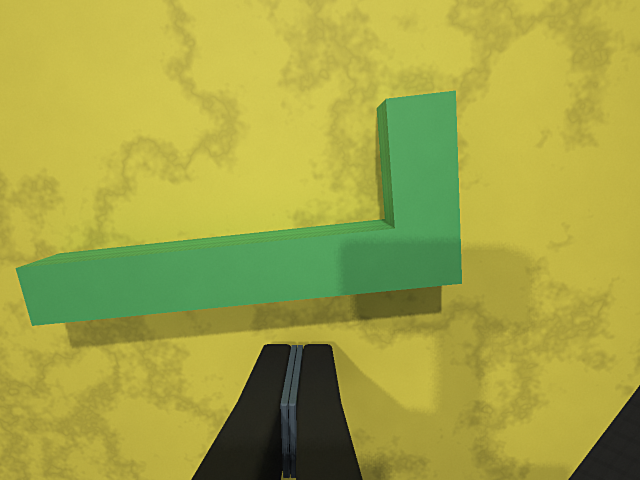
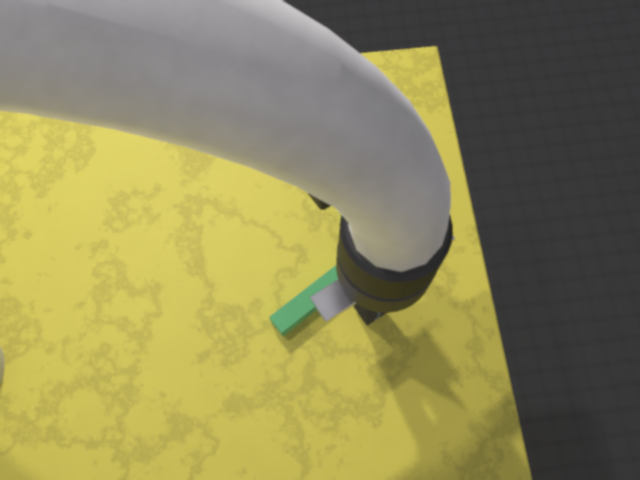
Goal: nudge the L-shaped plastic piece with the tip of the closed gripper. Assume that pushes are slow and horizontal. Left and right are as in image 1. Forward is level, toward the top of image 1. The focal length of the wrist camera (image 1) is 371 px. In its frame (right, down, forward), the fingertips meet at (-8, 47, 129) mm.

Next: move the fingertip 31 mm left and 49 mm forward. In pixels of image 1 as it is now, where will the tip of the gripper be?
(199, 236)

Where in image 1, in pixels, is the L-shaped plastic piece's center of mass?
(279, 246)

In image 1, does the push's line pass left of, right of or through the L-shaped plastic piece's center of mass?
Left of it

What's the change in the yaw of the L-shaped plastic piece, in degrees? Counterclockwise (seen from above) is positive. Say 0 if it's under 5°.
-24
